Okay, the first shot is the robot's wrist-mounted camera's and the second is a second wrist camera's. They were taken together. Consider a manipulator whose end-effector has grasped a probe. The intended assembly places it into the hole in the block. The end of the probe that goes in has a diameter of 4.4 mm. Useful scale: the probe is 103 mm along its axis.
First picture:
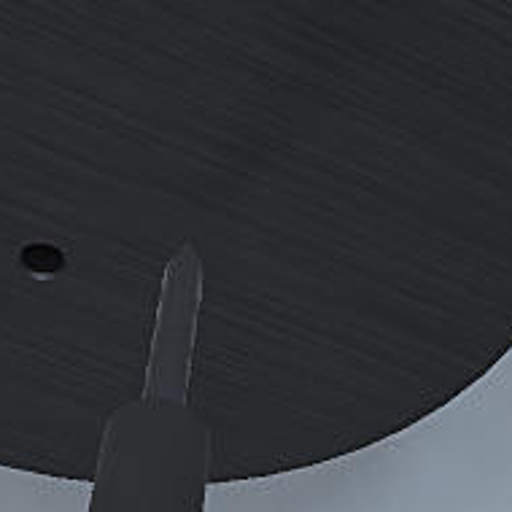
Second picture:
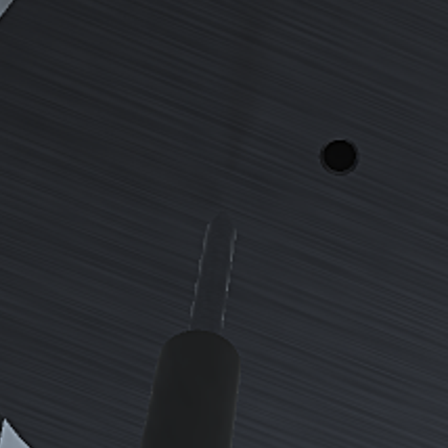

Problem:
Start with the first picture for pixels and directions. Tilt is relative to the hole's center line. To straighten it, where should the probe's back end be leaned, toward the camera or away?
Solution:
It should be leaned away from the camera.

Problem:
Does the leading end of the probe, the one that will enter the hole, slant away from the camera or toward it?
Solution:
away

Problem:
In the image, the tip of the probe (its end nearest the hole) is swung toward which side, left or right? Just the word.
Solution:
right

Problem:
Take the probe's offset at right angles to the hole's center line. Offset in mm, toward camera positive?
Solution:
8.8 mm

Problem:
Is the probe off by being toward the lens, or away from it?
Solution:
Toward the lens, 8.8 mm.

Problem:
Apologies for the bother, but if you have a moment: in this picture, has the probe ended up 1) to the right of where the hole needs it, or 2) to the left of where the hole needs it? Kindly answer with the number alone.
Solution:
1

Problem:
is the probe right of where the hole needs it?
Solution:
yes

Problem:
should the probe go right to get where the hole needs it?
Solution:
no
